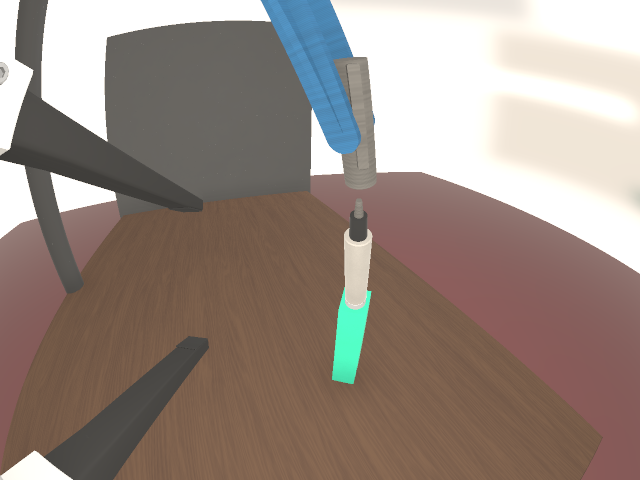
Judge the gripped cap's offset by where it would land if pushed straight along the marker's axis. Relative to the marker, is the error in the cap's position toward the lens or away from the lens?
Toward the lens

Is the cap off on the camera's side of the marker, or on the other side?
the camera's side

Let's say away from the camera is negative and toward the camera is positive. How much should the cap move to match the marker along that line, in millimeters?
-1.3 mm

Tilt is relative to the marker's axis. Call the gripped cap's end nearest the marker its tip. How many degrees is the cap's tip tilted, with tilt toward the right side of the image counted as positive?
5°

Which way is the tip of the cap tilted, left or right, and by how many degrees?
Right, 5 degrees

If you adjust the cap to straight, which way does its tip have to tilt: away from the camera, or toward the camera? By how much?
Away from the camera, 3 degrees
